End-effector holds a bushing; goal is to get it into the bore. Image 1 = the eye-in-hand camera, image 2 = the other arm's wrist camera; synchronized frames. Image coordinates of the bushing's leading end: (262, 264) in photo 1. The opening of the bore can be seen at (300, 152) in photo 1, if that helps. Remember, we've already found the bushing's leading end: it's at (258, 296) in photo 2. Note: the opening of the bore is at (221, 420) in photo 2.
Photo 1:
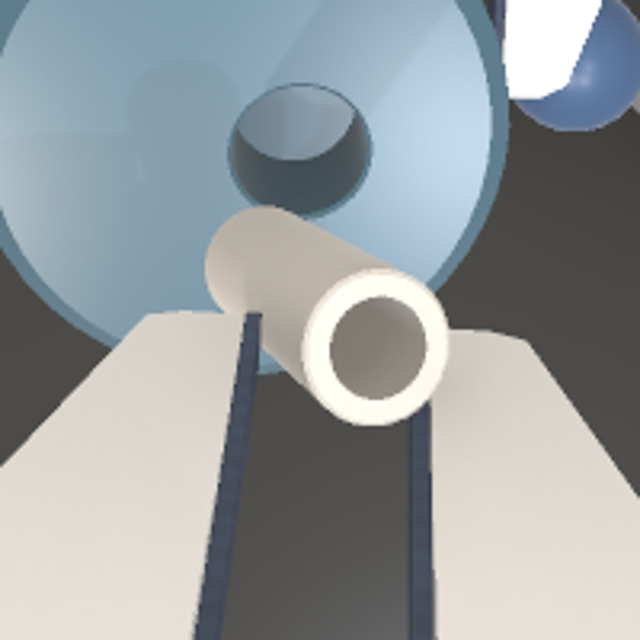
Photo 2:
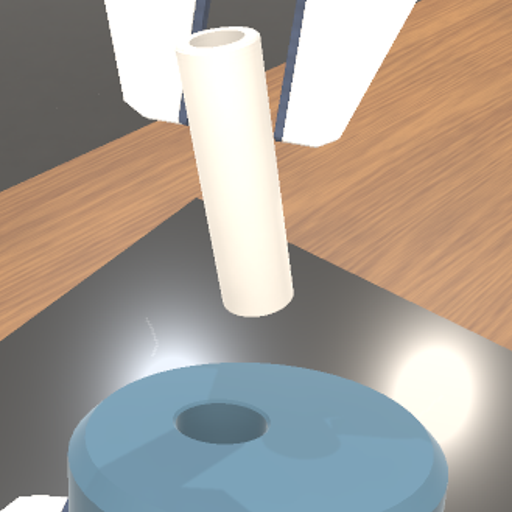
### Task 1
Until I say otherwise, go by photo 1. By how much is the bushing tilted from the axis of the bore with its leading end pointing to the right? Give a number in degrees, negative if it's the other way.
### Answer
-12
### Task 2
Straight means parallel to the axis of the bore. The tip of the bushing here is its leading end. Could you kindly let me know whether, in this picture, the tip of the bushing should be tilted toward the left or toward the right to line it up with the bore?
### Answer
The tip should be tilted toward the right.
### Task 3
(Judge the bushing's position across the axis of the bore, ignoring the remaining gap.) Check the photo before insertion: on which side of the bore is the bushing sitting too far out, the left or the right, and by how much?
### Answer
The left, 3.9 mm
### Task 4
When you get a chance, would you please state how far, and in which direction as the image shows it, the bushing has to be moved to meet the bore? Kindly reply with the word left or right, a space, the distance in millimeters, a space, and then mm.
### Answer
right 3.9 mm
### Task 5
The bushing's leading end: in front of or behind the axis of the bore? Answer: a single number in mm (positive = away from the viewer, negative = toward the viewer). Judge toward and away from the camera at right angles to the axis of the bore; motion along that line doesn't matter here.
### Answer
2.5
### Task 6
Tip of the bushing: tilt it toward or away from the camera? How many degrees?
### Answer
Toward, 15°
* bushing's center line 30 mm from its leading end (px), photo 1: (369, 341)
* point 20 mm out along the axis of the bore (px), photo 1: (312, 251)
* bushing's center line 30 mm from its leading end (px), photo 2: (219, 57)
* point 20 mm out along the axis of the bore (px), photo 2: (229, 269)
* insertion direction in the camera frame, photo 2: [-0.06, 0.95, 0.30]
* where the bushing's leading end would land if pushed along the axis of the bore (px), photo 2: (250, 412)
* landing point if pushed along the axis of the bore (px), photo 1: (258, 184)
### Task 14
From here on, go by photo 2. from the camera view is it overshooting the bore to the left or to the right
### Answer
to the right
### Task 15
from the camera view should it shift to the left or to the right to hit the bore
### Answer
to the left
